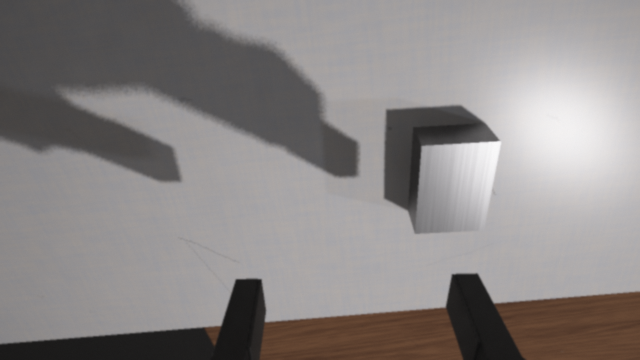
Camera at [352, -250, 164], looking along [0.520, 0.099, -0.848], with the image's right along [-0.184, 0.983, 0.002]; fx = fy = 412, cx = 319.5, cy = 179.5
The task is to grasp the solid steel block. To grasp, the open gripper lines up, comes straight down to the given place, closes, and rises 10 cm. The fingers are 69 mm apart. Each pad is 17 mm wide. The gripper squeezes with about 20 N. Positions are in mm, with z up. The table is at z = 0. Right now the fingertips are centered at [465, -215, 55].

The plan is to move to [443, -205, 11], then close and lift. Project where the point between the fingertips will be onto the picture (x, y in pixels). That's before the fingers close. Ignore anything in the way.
[381, 185]

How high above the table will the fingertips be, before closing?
11 mm

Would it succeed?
No

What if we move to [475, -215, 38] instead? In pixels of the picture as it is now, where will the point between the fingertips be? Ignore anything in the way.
[347, 277]

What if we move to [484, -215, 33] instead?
[342, 283]

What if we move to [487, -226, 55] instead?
[317, 326]

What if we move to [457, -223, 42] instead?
[337, 250]

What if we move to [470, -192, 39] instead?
[402, 276]

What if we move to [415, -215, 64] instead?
[397, 195]
